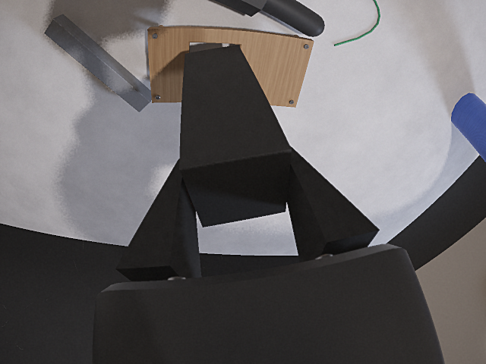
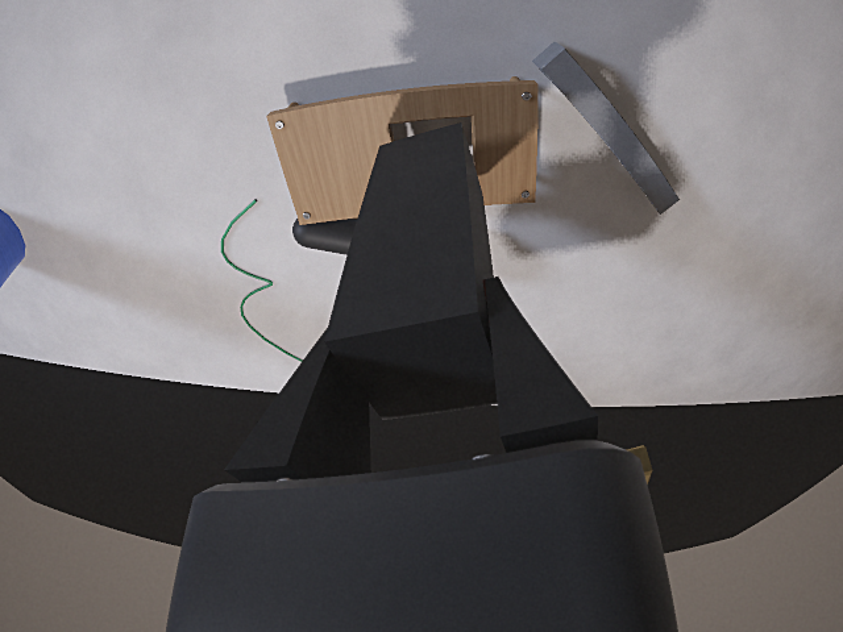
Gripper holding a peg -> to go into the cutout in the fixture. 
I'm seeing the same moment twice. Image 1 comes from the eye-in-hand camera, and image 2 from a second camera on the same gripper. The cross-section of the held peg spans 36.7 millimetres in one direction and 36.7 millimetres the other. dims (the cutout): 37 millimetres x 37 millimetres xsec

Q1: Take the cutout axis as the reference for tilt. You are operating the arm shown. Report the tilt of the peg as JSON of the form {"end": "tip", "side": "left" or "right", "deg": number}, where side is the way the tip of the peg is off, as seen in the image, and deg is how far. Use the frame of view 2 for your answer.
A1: {"end": "tip", "side": "right", "deg": 3}
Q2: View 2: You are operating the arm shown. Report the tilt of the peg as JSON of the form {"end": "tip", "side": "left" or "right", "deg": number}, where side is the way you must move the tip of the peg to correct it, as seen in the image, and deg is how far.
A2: {"end": "tip", "side": "left", "deg": 3}
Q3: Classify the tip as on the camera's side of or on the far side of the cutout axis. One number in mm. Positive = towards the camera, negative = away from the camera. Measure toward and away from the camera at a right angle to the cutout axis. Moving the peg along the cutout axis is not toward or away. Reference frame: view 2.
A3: 0
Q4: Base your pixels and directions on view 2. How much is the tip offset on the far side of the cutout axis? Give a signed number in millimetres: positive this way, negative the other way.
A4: 0
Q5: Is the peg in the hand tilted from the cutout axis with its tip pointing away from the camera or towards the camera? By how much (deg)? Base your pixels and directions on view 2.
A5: 0 deg
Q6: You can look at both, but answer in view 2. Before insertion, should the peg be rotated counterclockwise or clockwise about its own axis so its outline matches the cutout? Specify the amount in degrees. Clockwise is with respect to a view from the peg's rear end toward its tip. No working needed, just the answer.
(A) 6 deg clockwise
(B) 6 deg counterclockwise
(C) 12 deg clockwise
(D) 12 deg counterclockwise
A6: C
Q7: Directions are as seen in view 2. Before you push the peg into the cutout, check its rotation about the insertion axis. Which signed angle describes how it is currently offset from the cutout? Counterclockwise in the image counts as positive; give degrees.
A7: +12°
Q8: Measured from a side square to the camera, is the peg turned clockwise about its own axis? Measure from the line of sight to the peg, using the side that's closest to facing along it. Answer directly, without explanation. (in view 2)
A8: no
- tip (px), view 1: [215, 72]
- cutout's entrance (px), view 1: [213, 66]
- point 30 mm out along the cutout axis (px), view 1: [214, 82]
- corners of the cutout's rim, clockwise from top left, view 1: [189, 42], [240, 44], [234, 88], [188, 86]
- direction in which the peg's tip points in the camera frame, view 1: [-0.17, -0.74, 0.65]
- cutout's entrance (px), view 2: [434, 156]
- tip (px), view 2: [432, 169]
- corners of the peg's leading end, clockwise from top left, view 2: [379, 145], [461, 122], [482, 193], [407, 212]
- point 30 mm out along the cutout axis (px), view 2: [436, 186]
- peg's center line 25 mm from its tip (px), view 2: [431, 197]
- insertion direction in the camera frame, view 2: [0.00, -0.71, 0.70]
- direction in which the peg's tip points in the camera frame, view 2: [0.04, -0.72, 0.70]
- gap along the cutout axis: 13 mm
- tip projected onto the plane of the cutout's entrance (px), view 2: [432, 157]
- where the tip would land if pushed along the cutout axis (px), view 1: [214, 65]
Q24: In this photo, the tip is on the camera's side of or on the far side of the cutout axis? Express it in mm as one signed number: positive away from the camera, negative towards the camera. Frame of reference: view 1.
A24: 0
